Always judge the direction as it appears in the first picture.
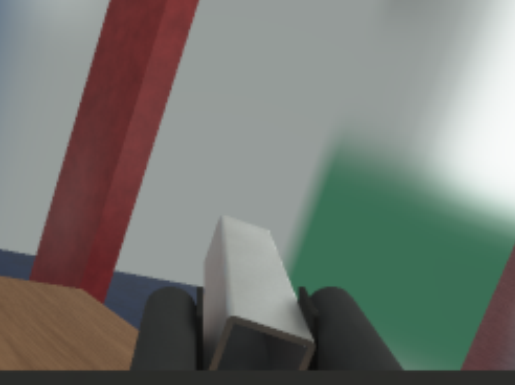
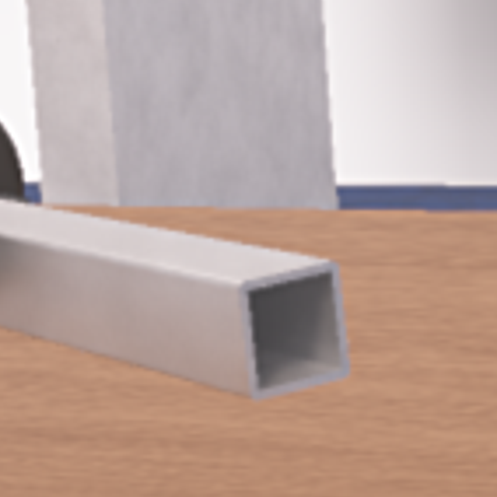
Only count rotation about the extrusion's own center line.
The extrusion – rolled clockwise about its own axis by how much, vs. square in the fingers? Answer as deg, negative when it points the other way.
+18.6
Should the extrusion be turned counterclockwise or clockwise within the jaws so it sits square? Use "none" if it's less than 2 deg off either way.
Counterclockwise
